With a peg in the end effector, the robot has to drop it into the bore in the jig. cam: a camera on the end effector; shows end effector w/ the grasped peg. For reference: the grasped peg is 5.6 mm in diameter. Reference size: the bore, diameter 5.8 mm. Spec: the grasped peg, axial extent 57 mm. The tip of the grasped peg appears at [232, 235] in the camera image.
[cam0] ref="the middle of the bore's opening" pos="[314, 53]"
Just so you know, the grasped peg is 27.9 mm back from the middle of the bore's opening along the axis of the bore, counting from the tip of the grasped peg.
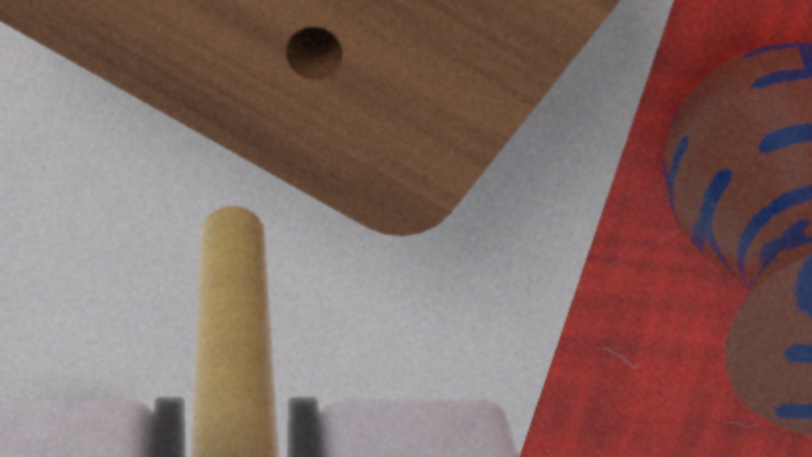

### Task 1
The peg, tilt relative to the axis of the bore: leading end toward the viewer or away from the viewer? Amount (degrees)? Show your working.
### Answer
If it were straight, the peg would be seen about 34° from end-on
It's seen about 23° from end-on
Its back end leans 34 - 23 = 11° toward the viewer, so its leading end points away from the viewer
So: away, 11 degrees

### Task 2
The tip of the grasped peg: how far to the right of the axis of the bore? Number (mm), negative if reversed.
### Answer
-2.9

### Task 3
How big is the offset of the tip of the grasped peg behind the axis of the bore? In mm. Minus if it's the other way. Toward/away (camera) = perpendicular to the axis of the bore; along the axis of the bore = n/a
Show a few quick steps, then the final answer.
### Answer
Leading end at [232, 235], bore at [314, 53]
Gap along the axis ≈ 27.9 mm
Pushed straight in, it lands at [274, 92]
Its miss has a component of 48.0 px away from the viewer
Scale that way ≈ 8.88 px/mm
Offset = 48.0 / 8.88 = 5.4 mm
So: 5.4

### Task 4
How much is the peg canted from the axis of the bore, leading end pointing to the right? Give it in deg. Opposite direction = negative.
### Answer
-7

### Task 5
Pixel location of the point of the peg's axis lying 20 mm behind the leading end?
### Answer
[233, 342]

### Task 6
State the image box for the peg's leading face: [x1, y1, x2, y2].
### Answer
[200, 205, 264, 264]

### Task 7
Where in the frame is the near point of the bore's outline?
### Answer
[321, 27]

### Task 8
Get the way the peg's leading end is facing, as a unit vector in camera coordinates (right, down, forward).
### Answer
[-0.01, -0.46, 0.89]

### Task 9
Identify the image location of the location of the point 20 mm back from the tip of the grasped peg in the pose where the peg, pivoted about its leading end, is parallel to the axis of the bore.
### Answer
[191, 376]
